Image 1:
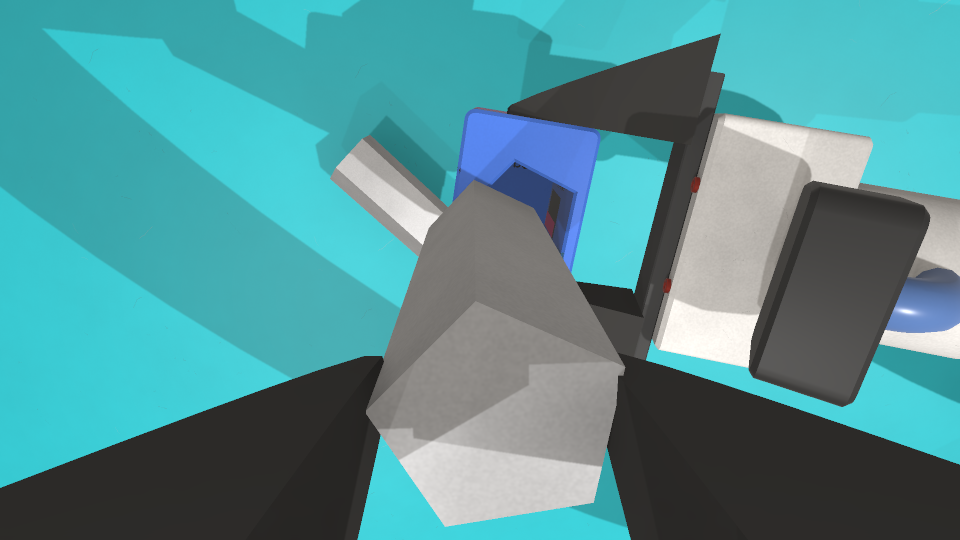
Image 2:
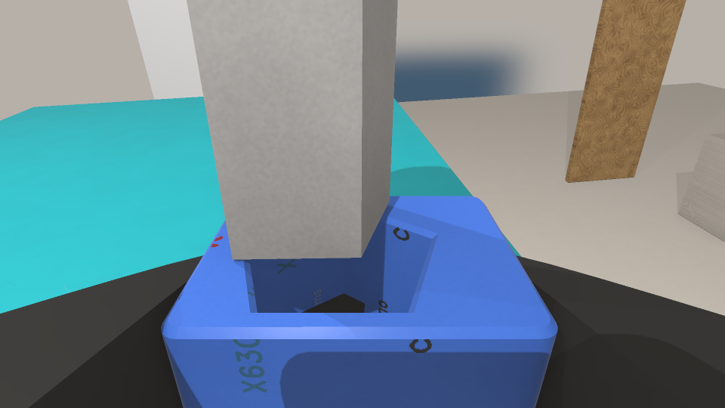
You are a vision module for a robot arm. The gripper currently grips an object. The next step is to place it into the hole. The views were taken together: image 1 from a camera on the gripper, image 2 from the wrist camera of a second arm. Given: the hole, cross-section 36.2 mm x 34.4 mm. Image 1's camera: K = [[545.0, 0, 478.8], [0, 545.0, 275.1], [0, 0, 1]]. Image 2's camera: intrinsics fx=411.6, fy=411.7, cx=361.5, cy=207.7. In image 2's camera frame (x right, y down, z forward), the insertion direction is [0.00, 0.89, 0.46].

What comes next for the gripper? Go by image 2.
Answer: Move the object 0.6 cm right and 1.3 cm closer to the camera. Then push it straight in.
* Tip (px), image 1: (484, 234)
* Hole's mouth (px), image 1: (522, 218)
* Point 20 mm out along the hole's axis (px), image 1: (526, 232)
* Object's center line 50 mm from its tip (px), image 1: (488, 280)
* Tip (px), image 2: (304, 215)
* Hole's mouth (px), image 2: (337, 251)
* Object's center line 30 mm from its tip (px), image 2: (294, 62)
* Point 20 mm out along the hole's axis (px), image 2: (334, 145)
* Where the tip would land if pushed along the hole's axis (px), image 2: (305, 219)
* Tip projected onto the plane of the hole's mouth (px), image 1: (484, 234)
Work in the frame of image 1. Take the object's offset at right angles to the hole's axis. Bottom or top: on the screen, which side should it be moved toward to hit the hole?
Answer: top
